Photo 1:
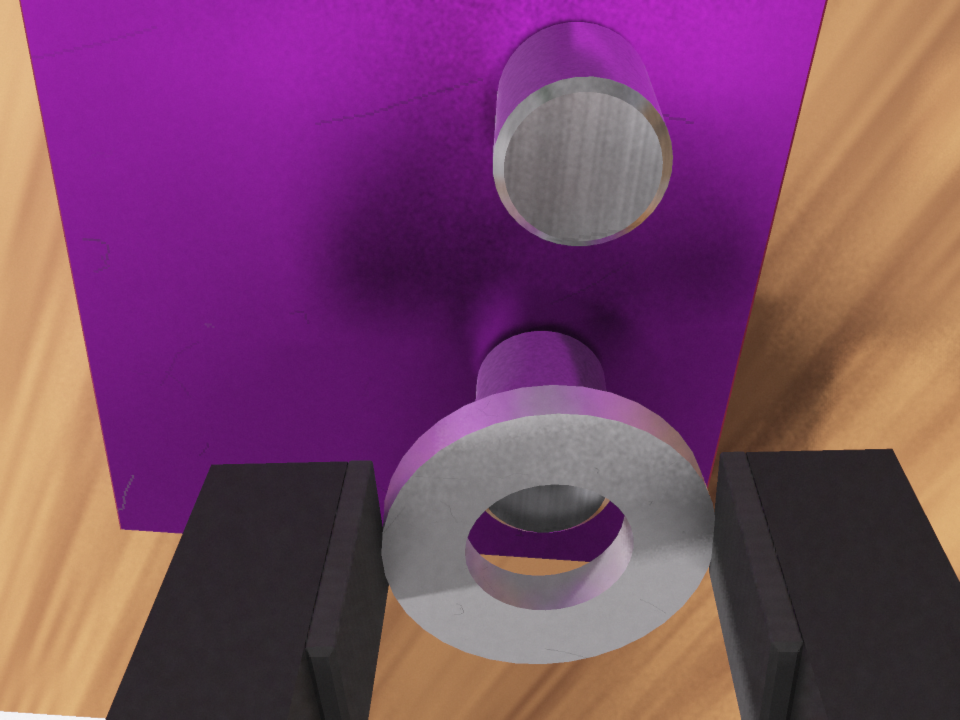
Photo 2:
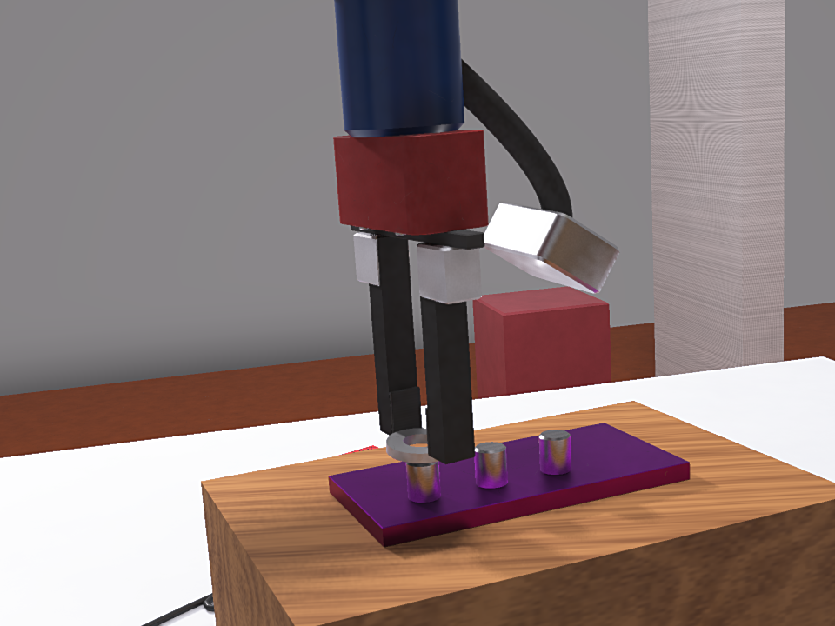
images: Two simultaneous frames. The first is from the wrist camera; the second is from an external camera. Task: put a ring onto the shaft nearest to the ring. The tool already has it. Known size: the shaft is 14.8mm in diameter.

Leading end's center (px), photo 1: (544, 516)
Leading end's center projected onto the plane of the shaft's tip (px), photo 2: (421, 459)
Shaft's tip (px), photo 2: (422, 459)
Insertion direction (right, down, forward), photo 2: [0.06, 0.98, 0.19]
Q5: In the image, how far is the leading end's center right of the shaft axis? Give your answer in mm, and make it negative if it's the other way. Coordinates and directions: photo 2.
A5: 0
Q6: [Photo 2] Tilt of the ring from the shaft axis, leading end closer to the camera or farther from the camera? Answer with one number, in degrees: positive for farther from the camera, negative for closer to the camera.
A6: 4
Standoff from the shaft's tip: 4 mm
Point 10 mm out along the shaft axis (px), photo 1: (545, 556)
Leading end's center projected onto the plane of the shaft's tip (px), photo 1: (543, 486)
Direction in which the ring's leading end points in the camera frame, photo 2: [0.01, 0.97, 0.25]
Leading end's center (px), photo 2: (420, 450)
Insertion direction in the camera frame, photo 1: [0.04, -0.54, 0.84]
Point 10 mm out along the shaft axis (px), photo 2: (420, 437)
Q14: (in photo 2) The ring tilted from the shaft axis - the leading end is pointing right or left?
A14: Left
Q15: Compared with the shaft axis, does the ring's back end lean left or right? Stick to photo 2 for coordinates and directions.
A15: Right
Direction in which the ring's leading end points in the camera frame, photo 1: [-0.04, -0.53, 0.85]
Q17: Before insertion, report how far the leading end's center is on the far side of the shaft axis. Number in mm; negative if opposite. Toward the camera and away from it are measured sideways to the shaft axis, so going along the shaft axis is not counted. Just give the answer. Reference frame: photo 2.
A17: 0
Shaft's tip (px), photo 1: (543, 484)
